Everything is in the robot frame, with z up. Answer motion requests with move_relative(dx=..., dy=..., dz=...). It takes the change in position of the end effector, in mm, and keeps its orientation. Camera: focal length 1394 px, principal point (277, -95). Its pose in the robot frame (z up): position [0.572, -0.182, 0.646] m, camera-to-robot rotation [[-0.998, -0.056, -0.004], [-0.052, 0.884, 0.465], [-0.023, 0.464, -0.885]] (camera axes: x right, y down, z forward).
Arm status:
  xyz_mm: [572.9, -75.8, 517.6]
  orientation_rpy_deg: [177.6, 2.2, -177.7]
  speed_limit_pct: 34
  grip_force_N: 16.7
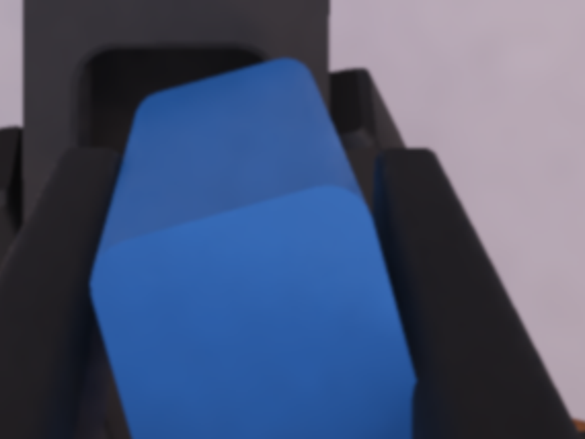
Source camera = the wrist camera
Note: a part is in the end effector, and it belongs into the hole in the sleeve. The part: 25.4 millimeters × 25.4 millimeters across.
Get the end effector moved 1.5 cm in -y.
move_relative(dx=0.0, dy=-15.0, dz=0.0)
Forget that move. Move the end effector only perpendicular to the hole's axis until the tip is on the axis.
move_relative(dx=9.4, dy=0.5, dz=0.6)
